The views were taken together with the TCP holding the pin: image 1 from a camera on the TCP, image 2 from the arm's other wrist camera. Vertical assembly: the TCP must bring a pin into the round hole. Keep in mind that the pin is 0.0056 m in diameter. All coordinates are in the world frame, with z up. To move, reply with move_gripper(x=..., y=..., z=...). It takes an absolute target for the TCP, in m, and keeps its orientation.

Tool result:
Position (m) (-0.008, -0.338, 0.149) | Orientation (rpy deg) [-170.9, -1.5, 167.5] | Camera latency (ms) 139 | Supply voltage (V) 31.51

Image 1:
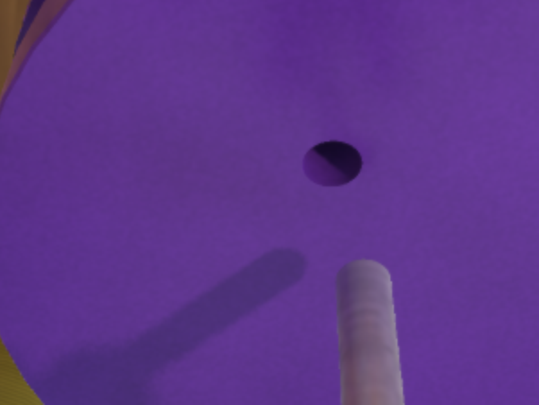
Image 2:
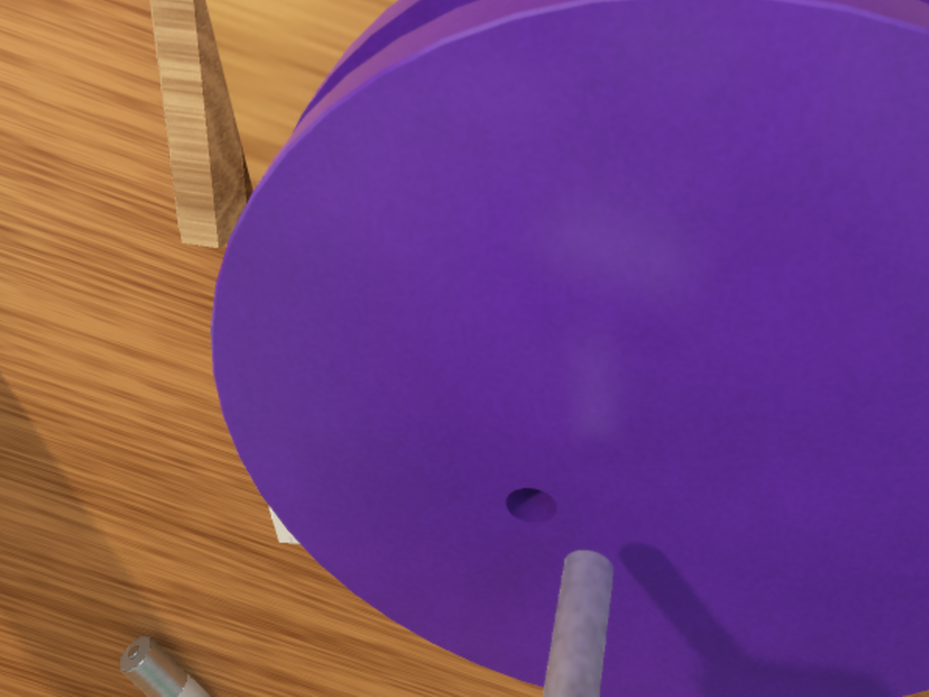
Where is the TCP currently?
(-0.008, -0.338, 0.149)

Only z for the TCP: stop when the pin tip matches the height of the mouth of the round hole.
move_gripper(x=-0.008, y=-0.338, z=0.141)
